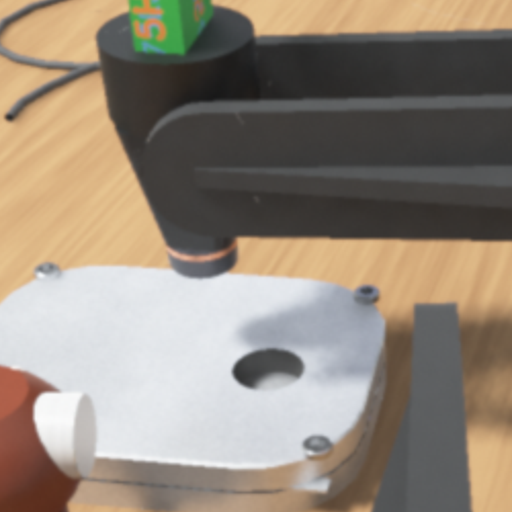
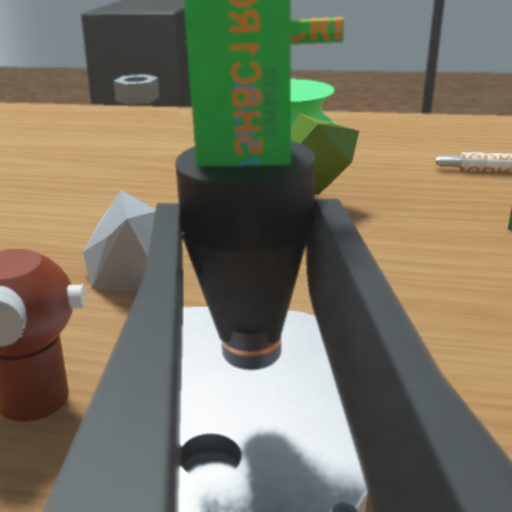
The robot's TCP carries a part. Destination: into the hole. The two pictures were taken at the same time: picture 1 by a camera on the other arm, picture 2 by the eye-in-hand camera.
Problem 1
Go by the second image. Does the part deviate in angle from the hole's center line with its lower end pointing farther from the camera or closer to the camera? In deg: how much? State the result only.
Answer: 0.4° farther

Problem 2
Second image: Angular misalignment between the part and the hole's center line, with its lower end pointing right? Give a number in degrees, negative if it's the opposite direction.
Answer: 1.5

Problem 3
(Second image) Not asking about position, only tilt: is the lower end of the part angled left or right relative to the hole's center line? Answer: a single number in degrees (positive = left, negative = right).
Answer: -1.5

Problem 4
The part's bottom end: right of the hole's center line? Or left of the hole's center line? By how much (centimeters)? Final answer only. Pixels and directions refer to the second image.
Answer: 0.89 cm right

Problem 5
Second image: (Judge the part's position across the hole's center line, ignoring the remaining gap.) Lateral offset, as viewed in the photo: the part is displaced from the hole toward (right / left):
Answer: Right

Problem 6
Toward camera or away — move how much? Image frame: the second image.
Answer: 11.2 mm toward the camera.

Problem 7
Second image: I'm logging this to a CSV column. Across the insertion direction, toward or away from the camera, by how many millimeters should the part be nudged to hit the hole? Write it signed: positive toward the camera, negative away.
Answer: 11.2
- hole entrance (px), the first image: [268, 369]
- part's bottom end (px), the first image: [204, 261]
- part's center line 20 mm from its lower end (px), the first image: [191, 158]
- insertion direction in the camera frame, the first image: [0.00, 0.80, 0.60]
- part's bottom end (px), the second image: [251, 353]
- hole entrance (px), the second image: [209, 455]
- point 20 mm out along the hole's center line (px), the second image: [206, 374]
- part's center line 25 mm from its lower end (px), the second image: [247, 243]
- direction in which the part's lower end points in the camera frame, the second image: [0.06, 0.89, 0.45]
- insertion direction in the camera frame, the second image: [0.04, 0.89, 0.45]
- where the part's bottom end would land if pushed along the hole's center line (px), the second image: [251, 416]
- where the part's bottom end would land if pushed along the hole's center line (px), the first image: [214, 339]
